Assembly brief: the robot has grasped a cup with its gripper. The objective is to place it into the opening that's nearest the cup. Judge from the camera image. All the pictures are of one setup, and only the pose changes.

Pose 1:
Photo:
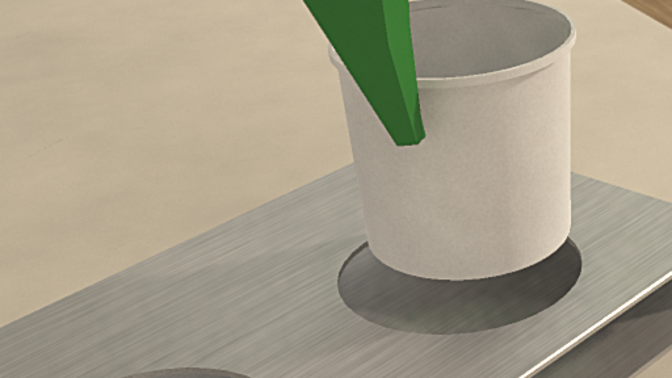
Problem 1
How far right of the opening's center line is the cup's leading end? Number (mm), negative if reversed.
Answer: 3.4
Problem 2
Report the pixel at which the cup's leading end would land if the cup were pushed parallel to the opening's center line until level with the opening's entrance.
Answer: (472, 257)

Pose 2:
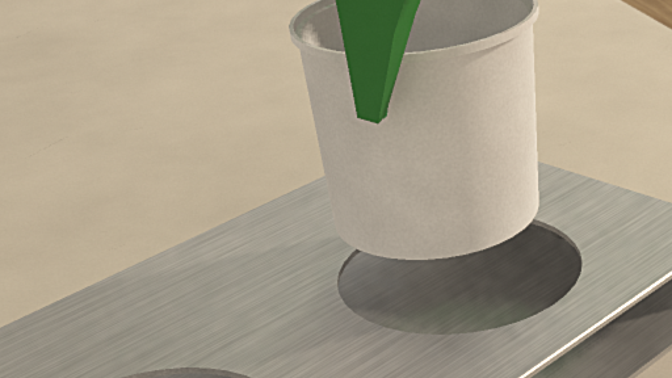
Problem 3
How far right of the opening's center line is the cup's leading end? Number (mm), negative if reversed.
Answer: -4.2
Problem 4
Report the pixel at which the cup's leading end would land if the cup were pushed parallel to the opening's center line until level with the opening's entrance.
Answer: (442, 259)

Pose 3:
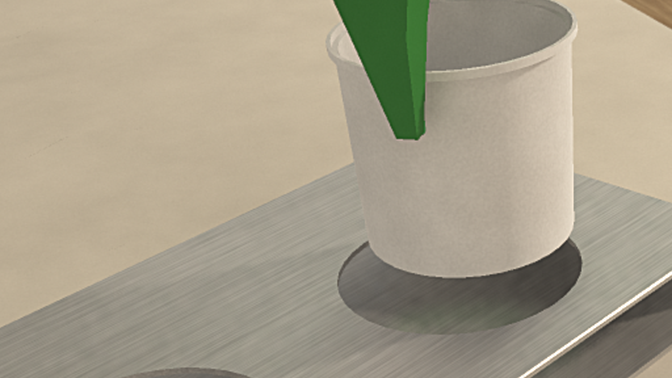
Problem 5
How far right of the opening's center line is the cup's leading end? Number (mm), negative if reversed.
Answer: 3.9
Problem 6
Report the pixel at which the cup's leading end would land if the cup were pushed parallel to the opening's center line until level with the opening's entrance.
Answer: (474, 265)
